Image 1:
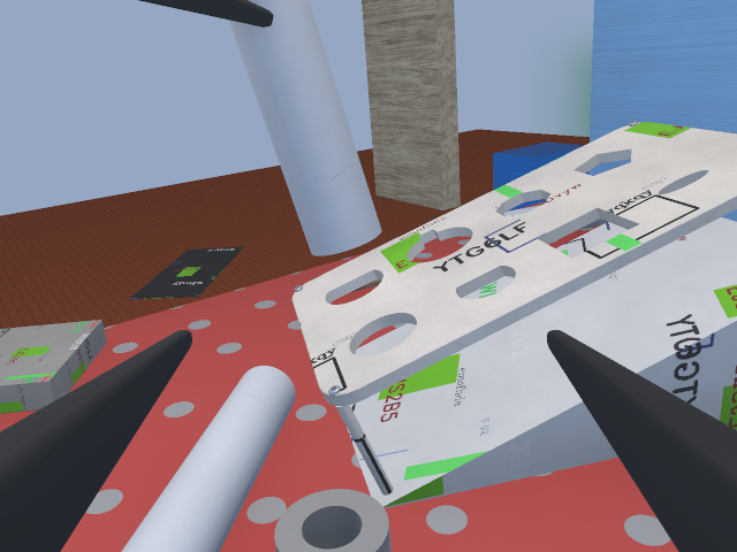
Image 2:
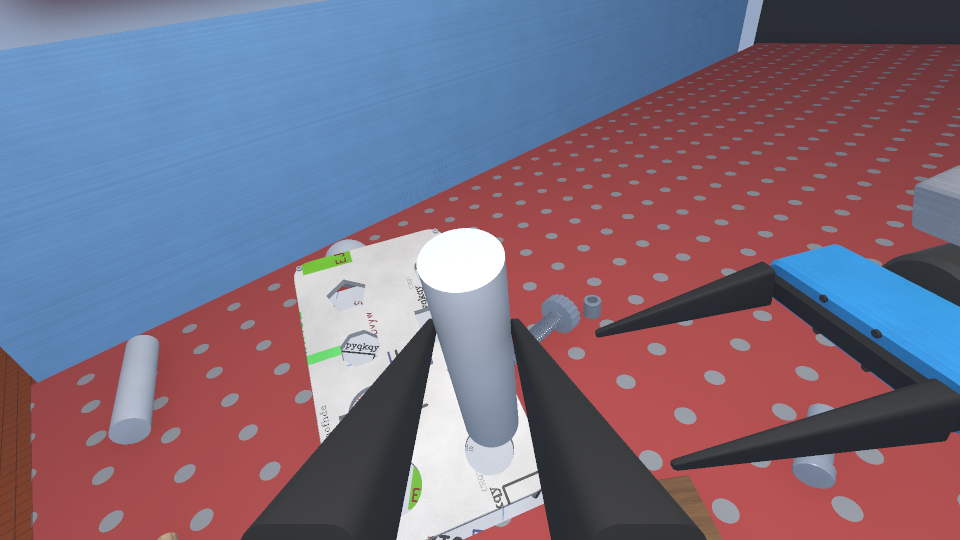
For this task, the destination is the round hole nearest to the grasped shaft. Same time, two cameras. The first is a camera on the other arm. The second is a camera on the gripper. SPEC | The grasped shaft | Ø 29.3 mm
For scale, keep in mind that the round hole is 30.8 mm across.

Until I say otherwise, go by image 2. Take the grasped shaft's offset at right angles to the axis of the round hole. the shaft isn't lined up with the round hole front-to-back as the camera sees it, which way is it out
back, away from the camera
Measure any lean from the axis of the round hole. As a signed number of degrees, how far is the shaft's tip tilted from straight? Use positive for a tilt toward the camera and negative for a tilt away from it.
+3.9°
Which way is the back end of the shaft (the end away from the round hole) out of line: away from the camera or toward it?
Away from the camera
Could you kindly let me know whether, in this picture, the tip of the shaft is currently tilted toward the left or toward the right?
The tip is tilted toward the right.
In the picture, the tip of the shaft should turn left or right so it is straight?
left
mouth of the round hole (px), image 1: [382, 333]
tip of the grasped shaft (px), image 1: [346, 241]
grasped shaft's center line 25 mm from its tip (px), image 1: [326, 181]
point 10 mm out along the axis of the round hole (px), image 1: [373, 314]
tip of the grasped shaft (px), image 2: [491, 420]
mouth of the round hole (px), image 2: [489, 448]
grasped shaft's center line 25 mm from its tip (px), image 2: [487, 399]
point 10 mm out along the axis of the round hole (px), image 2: [490, 444]
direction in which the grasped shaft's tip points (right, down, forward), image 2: [0.11, 0.67, 0.74]
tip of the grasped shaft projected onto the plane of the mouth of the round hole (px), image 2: [489, 444]
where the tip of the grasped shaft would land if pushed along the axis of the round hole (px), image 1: [388, 331]
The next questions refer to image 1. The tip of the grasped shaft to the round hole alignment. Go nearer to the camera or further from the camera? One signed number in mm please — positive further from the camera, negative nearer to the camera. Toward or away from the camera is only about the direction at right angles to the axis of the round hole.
1
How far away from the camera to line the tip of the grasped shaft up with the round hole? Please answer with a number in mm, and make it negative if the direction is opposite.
1
